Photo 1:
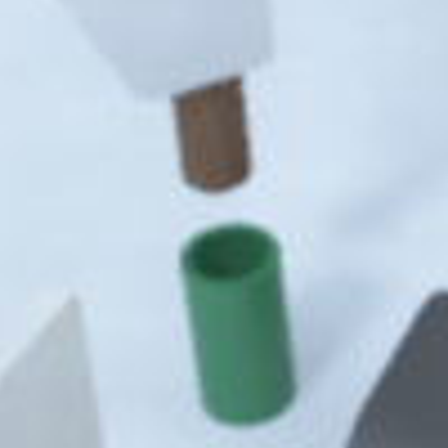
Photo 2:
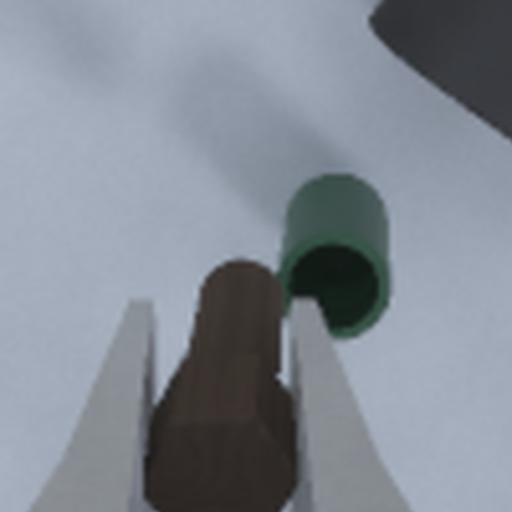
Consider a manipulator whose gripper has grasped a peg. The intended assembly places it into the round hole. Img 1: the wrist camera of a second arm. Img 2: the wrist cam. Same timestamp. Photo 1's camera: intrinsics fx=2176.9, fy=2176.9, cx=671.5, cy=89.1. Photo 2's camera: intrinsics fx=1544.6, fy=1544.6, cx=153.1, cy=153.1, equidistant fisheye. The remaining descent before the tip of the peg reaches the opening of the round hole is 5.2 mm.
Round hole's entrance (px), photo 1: (229, 254)
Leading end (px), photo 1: (217, 175)
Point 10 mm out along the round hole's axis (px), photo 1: (221, 190)
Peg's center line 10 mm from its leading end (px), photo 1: (210, 111)
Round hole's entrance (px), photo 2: (333, 287)
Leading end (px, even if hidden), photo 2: (242, 297)
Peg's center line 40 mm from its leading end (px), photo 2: (219, 462)
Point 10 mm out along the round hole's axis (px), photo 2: (331, 320)
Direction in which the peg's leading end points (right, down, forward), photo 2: [0.10, -0.24, 0.96]
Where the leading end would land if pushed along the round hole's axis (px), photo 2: (245, 280)
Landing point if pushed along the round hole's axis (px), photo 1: (222, 207)

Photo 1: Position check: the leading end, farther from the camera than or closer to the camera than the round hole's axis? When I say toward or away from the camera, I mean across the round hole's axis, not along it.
Farther

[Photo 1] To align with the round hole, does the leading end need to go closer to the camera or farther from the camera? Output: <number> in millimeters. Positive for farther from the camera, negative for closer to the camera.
-9.5

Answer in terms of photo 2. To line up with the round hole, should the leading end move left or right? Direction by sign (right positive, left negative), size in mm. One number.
9.5
